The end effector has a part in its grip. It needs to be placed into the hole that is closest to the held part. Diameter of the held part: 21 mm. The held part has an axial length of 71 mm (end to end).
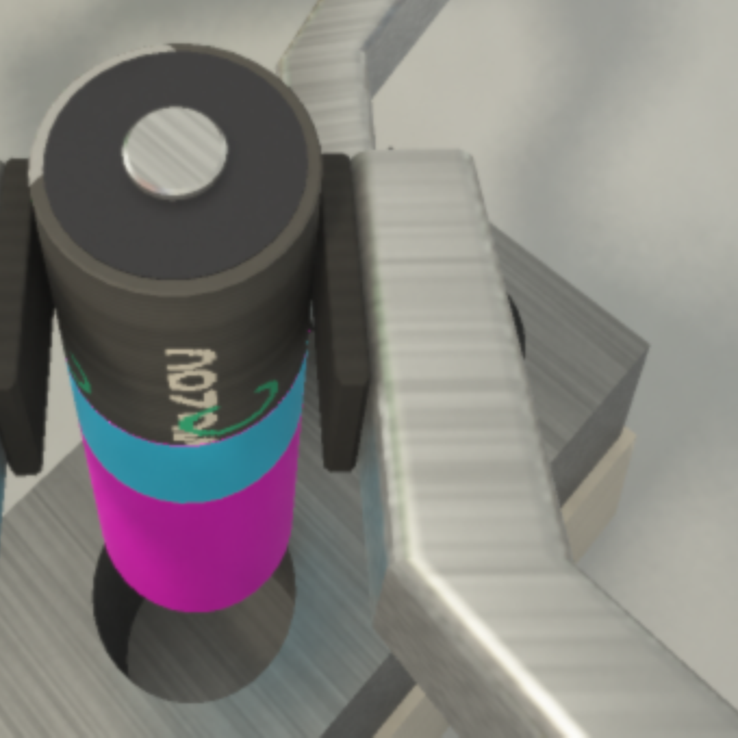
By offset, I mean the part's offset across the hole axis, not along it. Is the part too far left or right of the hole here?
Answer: right
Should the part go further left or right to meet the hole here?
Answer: left
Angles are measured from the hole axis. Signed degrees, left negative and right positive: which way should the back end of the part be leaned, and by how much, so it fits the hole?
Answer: -4.7°
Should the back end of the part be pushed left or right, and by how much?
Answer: Left, 4.7°
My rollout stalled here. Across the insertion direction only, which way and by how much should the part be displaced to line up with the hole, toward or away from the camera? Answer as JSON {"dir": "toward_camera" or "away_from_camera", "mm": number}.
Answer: {"dir": "toward_camera", "mm": 5.5}
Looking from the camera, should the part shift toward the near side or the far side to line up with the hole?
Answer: Near side
